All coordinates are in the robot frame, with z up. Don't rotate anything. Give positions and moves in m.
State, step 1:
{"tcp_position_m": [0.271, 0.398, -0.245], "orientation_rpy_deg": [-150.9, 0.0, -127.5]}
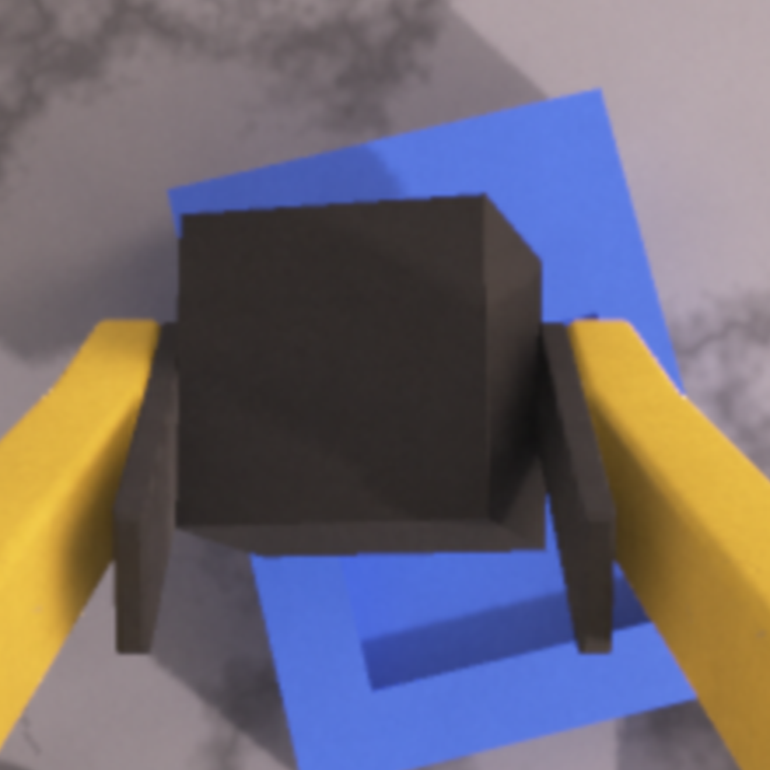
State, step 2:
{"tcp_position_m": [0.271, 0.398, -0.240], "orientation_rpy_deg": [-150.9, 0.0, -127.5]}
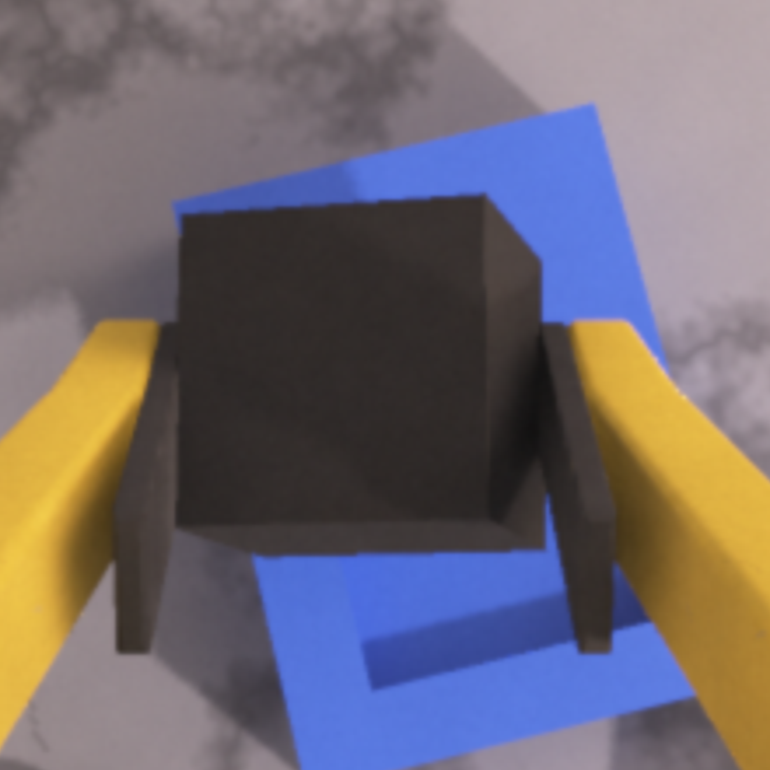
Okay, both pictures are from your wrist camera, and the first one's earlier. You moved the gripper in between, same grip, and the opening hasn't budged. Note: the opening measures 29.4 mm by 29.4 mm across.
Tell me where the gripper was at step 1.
[0.271, 0.398, -0.245]
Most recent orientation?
[-150.9, 0.0, -127.5]
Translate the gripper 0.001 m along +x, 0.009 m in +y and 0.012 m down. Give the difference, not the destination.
[0.001, 0.009, -0.012]
